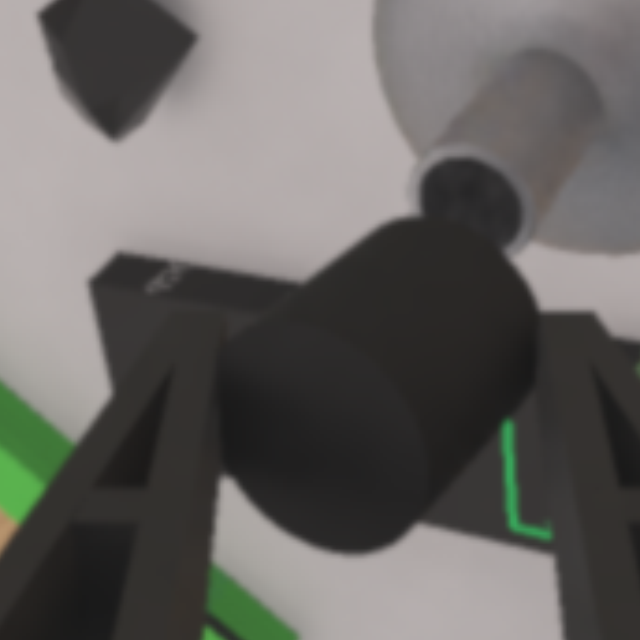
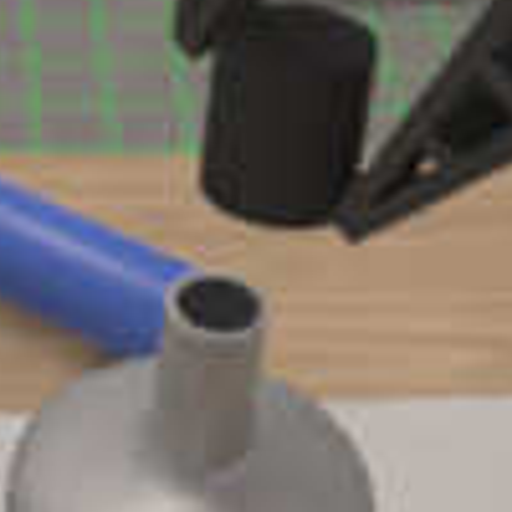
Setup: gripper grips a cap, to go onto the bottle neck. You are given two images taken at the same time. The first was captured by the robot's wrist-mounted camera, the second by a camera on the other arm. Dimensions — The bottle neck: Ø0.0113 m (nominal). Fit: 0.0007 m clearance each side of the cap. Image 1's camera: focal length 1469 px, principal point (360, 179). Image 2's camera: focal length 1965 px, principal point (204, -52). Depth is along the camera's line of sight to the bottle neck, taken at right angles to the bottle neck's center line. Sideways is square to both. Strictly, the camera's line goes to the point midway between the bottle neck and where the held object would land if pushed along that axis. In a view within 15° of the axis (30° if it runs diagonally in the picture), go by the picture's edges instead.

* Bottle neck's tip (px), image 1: (469, 206)
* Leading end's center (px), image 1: (442, 319)
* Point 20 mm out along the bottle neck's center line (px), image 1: (370, 343)
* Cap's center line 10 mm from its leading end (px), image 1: (373, 383)
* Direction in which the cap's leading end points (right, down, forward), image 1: [0.50, -0.35, 0.79]
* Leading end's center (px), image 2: (276, 191)
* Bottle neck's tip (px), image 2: (217, 304)
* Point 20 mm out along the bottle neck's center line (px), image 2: (238, 154)
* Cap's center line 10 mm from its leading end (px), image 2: (288, 104)
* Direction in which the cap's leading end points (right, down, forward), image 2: [-0.10, 0.92, 0.37]
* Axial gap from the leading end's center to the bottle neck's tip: 17.1 mm
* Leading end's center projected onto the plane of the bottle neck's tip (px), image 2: (257, 318)
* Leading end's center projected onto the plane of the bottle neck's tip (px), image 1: (521, 202)
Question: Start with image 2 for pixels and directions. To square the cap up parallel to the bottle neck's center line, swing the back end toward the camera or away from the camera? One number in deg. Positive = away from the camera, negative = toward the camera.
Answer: -9
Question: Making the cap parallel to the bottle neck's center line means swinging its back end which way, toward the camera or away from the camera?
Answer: Toward
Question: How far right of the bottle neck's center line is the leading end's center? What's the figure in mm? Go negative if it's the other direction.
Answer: 4.5
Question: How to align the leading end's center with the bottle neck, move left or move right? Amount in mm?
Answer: Left, 4.5 mm
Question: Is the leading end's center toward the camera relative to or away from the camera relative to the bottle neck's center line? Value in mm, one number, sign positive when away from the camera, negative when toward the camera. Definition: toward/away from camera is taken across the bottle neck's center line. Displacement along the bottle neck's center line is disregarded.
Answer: -1.4
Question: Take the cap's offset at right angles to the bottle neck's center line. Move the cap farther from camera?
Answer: Yes
